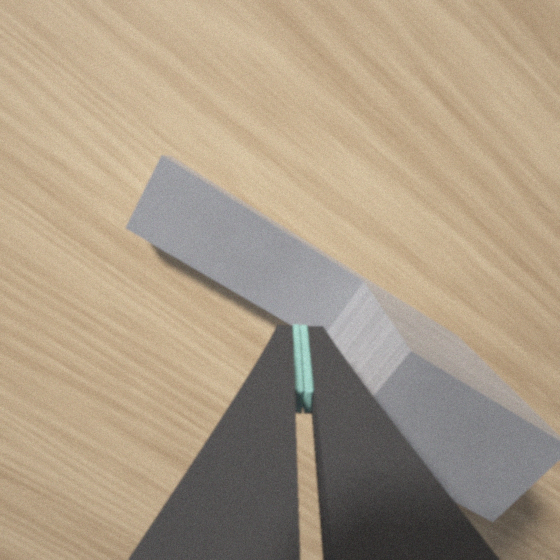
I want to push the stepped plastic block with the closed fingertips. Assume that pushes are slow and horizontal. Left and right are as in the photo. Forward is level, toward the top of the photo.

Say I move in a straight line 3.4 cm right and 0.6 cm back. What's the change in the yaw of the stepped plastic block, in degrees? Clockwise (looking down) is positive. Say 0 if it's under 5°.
11

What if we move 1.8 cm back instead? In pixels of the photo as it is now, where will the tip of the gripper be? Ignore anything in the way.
(298, 389)

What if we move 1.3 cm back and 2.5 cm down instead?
(296, 336)

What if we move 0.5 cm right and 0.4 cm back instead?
(314, 348)
